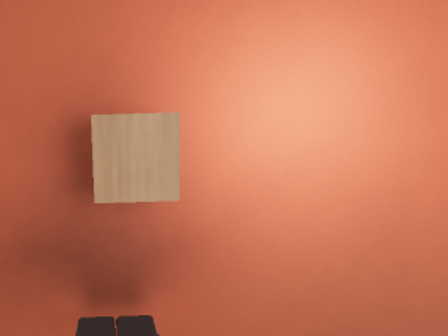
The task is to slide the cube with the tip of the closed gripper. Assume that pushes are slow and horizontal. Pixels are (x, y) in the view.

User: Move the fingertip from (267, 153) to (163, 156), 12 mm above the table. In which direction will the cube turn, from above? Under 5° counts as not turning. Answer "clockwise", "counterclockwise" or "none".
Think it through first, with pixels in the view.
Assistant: In the view, it goes mostly left.
The center of mass is at (134, 156).
The push's line passes through the center of mass.
Pushing left, through the center of mass, slides it with almost no turn.
Answer: none
